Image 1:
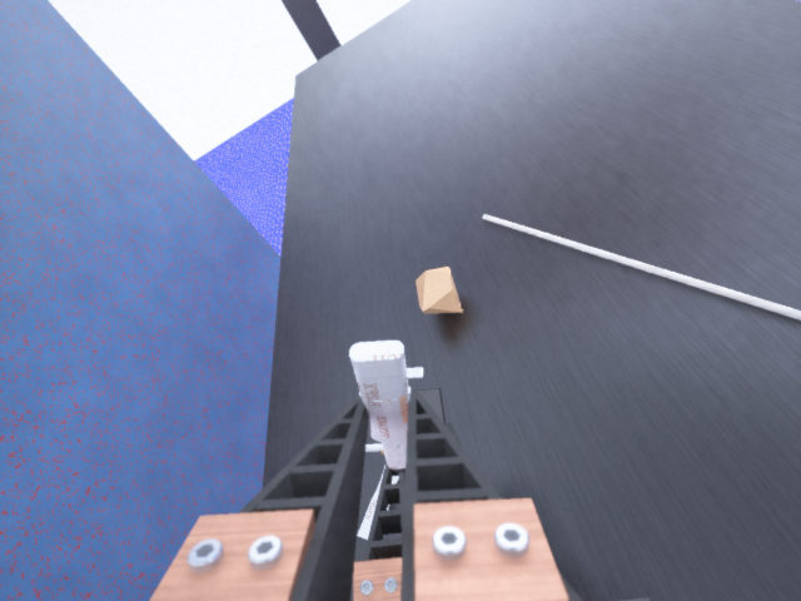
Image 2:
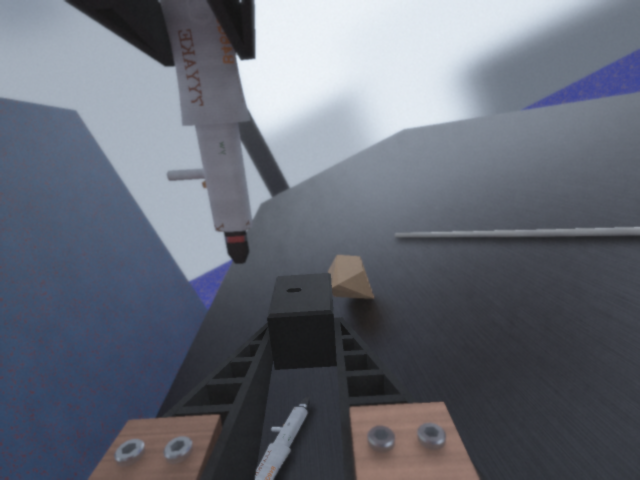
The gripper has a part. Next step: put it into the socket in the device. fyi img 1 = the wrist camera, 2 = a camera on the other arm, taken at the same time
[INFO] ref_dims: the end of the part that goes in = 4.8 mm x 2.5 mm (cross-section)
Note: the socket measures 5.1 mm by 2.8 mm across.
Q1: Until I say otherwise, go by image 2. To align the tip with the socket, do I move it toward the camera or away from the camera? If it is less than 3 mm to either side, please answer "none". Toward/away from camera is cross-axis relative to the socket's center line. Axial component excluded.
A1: Away
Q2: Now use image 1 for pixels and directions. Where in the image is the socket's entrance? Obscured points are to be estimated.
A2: (415, 413)
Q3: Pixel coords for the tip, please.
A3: (400, 471)
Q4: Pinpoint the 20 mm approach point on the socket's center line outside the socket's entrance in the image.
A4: (412, 390)
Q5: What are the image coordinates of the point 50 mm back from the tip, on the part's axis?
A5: (386, 397)
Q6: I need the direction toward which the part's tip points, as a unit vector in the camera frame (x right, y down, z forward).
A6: [0.08, 0.66, 0.75]
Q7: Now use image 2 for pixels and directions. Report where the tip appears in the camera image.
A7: (240, 262)
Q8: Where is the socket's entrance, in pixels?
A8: (294, 290)
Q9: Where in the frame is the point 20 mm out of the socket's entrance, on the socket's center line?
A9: (287, 234)
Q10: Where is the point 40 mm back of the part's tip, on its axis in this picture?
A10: (205, 60)
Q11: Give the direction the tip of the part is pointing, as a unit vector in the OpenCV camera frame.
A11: [0.07, 0.93, 0.37]
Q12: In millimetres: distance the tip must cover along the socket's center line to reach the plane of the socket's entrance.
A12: 27.5 mm
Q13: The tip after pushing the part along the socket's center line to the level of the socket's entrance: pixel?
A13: (257, 363)
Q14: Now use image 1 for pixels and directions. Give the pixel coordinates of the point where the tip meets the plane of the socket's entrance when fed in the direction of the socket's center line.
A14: (406, 498)
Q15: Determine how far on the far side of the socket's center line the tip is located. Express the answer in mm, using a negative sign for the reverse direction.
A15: -35.0
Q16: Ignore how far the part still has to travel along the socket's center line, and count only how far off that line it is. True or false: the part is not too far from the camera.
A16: True
